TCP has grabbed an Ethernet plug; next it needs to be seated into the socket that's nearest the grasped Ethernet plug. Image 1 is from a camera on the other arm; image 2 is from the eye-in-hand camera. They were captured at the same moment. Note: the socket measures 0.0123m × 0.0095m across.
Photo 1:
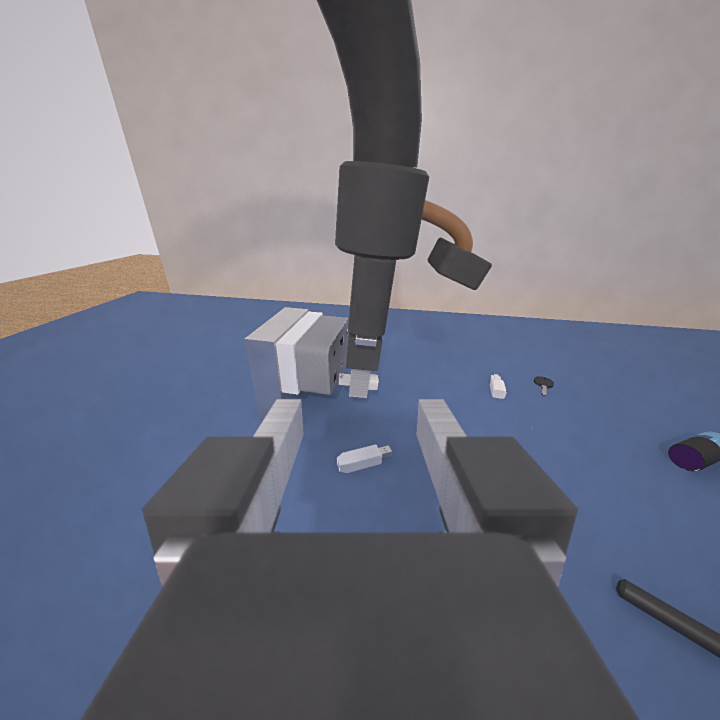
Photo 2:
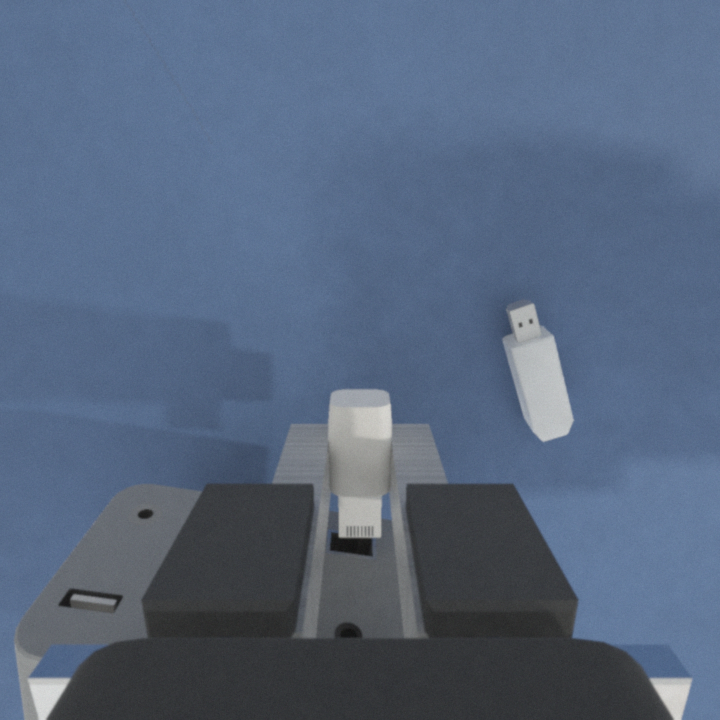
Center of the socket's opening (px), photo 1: (334,377)
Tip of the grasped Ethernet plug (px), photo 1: (339,378)
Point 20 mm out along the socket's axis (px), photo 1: (353,379)
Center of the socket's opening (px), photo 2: (351,544)
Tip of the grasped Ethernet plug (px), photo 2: (359,530)
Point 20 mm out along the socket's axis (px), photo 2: (364,488)
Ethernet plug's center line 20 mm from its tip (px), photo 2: (359,468)
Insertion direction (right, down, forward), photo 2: [-0.18, 0.91, 0.37]
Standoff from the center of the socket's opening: 4.9 mm
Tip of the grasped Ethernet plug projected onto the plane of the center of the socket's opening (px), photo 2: (356,543)
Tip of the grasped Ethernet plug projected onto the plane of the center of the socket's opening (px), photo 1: (334,378)
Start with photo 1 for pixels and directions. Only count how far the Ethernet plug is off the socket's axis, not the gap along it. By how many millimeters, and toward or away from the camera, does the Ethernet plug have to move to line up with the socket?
1.0 mm away from the camera.
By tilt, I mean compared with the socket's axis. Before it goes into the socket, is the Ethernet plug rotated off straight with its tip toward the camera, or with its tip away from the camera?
It's rotated with its tip toward the camera.
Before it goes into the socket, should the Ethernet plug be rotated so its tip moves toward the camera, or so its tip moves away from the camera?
It should be rotated so its tip moves away from the camera.
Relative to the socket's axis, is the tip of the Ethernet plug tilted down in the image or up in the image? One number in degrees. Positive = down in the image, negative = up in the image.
1.7
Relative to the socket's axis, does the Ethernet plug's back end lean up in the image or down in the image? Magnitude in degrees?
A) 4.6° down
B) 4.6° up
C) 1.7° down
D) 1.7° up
D
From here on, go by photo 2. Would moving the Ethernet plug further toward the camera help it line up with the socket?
Yes
